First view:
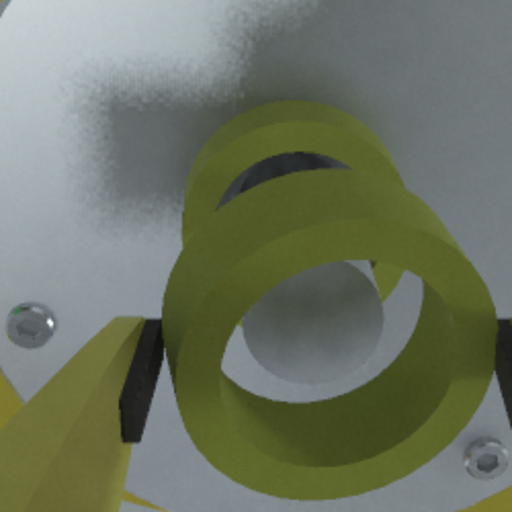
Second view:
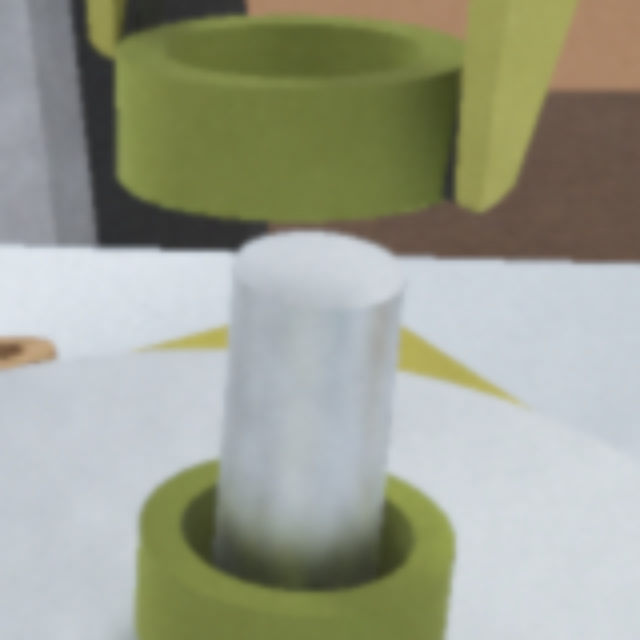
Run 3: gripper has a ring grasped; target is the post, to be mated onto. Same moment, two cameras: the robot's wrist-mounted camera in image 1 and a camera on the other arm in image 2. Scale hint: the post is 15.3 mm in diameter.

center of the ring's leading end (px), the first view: (314, 308)
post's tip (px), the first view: (313, 321)
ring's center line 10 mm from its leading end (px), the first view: (339, 363)
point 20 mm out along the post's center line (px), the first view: (328, 411)
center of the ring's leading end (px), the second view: (294, 177)
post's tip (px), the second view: (319, 270)
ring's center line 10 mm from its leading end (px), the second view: (295, 58)
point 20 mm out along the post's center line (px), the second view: (337, 55)
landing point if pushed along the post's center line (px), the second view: (285, 297)
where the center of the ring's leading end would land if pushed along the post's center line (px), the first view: (306, 264)

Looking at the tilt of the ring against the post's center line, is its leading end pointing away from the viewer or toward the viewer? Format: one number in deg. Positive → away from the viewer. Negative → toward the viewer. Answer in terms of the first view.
-8.0

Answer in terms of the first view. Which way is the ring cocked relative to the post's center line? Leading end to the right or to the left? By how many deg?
7.8° left

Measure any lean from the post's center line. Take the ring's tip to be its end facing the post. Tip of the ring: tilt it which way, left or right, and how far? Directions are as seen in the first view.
7.8° to the right

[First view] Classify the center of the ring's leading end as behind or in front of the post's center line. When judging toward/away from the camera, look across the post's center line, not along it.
in front

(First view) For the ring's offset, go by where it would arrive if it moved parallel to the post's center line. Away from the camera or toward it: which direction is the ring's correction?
Away from the camera.

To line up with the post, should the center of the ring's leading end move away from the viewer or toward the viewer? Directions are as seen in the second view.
away

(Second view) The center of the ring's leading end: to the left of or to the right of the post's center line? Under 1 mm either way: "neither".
left

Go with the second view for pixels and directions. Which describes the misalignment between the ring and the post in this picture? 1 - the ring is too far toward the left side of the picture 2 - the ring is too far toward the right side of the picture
1
